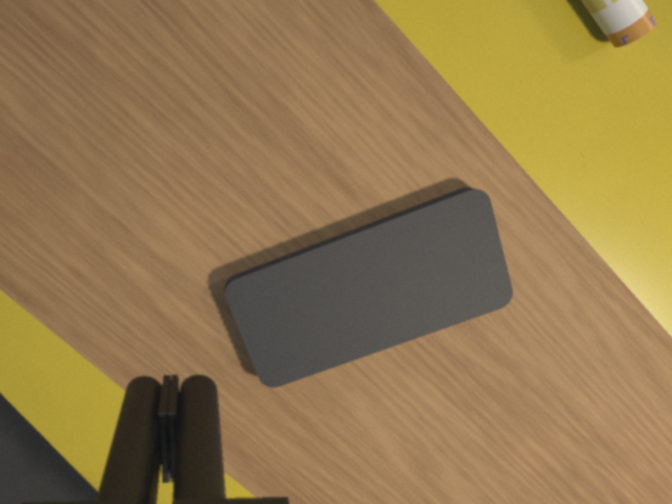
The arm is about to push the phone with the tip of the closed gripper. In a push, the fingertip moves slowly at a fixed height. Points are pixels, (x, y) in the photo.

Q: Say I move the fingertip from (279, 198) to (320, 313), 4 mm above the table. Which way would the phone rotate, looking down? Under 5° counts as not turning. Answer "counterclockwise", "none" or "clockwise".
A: counterclockwise
